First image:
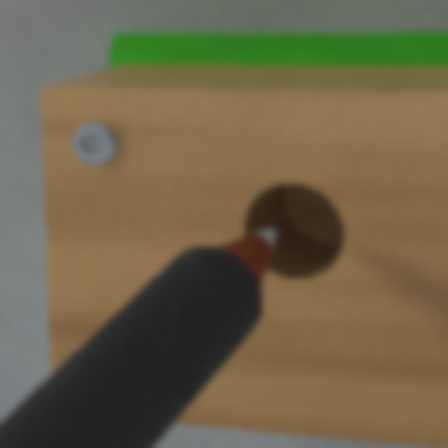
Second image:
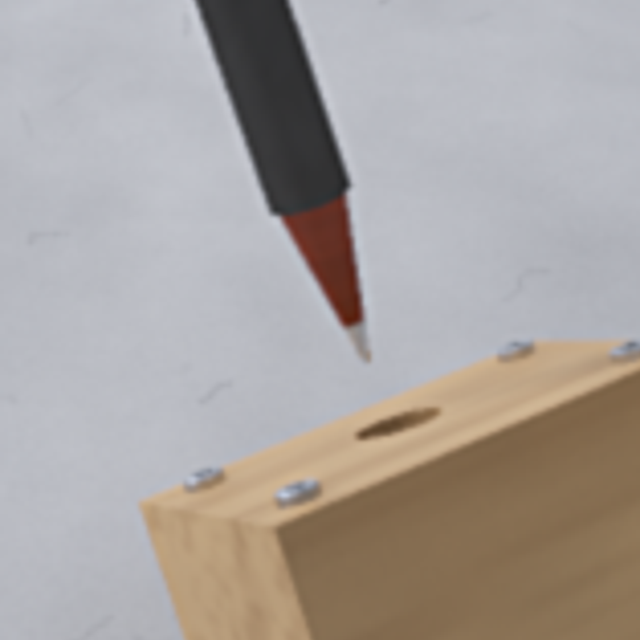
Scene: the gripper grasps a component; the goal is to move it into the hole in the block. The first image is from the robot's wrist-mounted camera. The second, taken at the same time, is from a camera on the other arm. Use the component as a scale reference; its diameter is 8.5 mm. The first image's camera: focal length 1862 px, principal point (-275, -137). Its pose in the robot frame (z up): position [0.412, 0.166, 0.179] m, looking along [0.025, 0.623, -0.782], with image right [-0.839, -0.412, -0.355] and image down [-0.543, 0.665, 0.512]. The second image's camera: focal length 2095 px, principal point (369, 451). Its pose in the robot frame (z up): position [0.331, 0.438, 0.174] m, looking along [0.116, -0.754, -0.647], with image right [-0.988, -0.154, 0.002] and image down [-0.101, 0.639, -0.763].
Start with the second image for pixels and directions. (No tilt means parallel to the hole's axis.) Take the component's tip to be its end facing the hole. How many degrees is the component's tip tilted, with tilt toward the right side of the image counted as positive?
1.7°

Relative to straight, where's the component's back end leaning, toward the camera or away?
It's leaning toward the camera.

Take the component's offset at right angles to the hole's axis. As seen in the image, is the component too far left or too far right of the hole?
Too far left
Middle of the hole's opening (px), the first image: (293, 231)
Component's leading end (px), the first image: (270, 233)
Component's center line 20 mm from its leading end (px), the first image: (204, 303)
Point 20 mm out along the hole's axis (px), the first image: (255, 266)
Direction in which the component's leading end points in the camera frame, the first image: [0.52, -0.12, 0.85]
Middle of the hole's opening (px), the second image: (398, 423)
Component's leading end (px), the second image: (367, 362)
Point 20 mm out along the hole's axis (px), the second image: (339, 233)
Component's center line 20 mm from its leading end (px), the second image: (303, 177)
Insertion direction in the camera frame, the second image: [0.29, 0.93, 0.20]
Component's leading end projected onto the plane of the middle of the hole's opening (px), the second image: (387, 426)
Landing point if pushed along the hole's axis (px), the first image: (283, 222)

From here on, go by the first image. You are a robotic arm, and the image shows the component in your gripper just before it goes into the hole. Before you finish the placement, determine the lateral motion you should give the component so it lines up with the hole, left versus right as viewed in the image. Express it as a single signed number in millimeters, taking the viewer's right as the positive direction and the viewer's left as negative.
+1.0 mm

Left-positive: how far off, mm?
1.0 mm
